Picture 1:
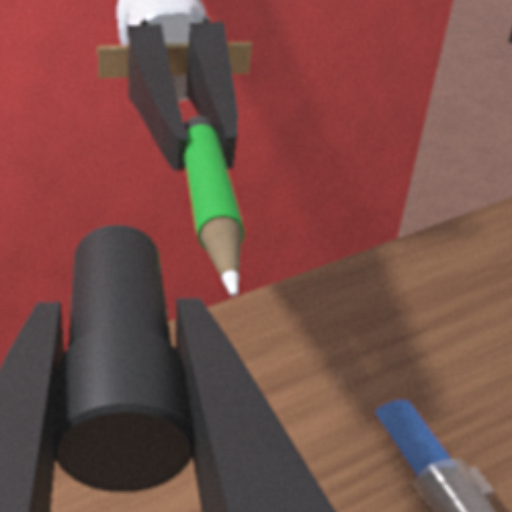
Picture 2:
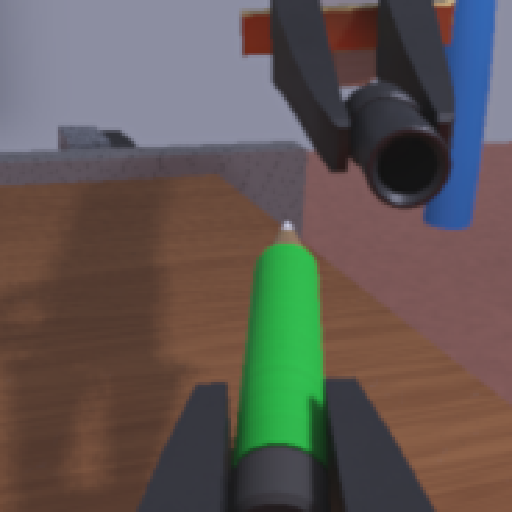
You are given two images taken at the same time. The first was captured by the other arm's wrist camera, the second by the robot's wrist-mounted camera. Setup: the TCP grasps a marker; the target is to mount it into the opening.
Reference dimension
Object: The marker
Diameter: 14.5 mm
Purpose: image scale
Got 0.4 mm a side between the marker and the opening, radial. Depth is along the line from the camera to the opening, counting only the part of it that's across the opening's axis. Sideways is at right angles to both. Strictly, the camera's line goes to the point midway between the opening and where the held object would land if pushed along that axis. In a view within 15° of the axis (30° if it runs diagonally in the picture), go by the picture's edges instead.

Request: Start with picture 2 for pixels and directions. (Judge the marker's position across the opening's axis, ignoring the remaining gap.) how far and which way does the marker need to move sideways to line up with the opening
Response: 33.8 mm right
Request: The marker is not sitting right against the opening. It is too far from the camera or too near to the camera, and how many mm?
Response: Too far from the camera, by 2.3 mm.
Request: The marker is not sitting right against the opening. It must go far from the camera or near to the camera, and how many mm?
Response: Near to the camera, by 2.3 mm.
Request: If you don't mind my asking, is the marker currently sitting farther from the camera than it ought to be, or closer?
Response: farther
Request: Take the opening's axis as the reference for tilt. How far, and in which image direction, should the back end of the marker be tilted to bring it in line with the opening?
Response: 4° to the right
